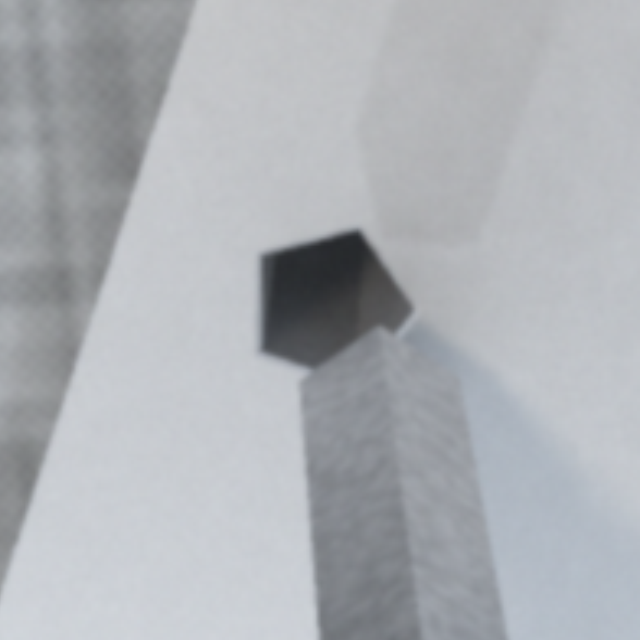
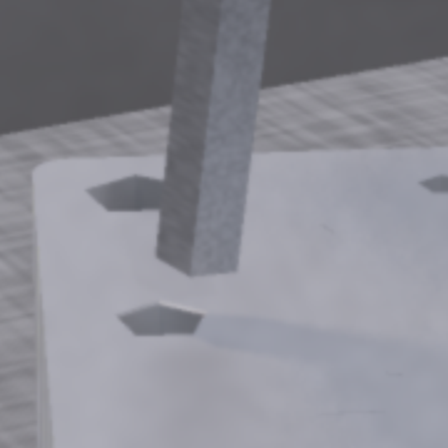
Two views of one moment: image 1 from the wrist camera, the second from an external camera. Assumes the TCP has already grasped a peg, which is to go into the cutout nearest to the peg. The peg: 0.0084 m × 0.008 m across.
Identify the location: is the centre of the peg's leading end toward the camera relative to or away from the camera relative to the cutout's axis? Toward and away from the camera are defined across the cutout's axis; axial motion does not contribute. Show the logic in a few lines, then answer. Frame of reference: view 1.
View 1: leading end at [379, 403], cutout at [330, 308]
View 2: leading end at [198, 259], cutout at [162, 319]
Let g be the gap along the axis, d the offset away from view 1's camera, and s the offset to the right in view 1
s ≈ 3.0 mm
In view 1 it looks 4.6 mm out along the axis: 0.31 g + 0.95 d - 0.03 s = 4.6
In view 2 it looks 5.9 mm out along the axis: 0.92 g - 0.37 d + 0.14 s = 5.9
Solving: g = 7.0 mm, d = 2.6 mm
Answer: away

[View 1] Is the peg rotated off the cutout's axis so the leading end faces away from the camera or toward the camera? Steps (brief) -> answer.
Leading end at [379, 403]
20 mm back along its center line: [403, 589]
If it were straight, that would be at [373, 551]
The difference has a component of 37.8 px away from the camera
At about 19.78 px/mm, that's 37.8 / 19.78 = 1.9 mm
Its rear end leans asin(1.9 / 20) = 5° that way, so its leading end points toward the camera
Answer: toward

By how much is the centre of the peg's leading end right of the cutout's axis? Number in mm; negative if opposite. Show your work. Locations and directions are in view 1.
Leading end at [379, 403], cutout at [330, 308]
Gap along the axis ≈ 7.1 mm
Pushed straight in, it lands at [381, 358]
Its miss has a component of 54.2 px right
Scale that way ≈ 18.34 px/mm
Offset = 54.2 / 18.34 = 3.0 mm
Answer: 3.0

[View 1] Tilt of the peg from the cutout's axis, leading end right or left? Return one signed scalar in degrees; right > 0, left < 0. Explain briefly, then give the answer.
Leading end at [379, 403]
20 mm back along its center line: [403, 589]
If it were straight, that would be at [373, 551]
The difference has a component of 33.0 px right
At about 21.5 px/mm, that's 33.0 / 21.5 = 1.5 mm
Its rear end leans asin(1.5 / 20) = 4° that way, so its leading end points left
Answer: -4

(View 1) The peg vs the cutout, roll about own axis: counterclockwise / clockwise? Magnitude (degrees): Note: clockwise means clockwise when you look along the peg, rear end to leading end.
20 degrees counterclockwise
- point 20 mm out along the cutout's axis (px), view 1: [317, 438]
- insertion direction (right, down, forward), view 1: [-0.02, -0.45, 0.89]
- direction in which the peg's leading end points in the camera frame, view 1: [-0.08, -0.53, 0.84]
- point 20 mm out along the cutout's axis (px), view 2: [161, 132]
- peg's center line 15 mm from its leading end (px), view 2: [214, 121]
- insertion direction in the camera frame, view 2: [0.00, 0.96, 0.27]
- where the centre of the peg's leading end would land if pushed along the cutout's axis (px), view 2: [198, 324]

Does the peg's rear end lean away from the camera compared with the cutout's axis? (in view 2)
no

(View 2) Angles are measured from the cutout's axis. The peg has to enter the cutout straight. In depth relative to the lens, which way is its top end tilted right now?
Toward the lens
